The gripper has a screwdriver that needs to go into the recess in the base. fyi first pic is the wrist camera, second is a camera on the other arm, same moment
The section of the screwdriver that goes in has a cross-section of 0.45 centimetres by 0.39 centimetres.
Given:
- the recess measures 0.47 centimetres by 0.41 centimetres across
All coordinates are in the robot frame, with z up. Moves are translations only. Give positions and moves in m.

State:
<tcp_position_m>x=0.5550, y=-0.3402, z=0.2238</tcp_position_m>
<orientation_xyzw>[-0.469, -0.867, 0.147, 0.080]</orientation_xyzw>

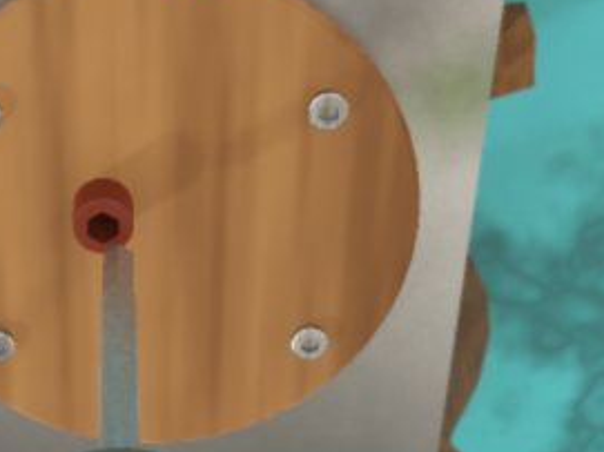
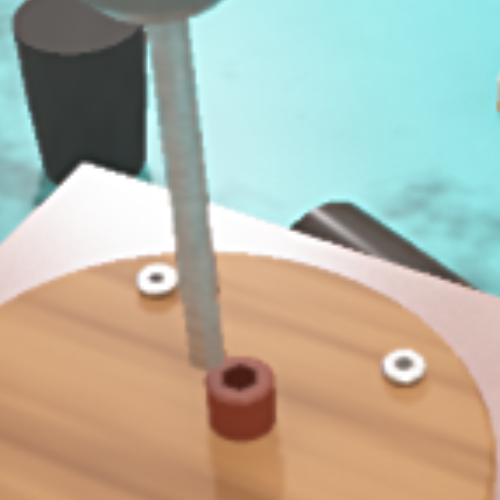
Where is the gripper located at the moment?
x=0.5550, y=-0.3402, z=0.2238
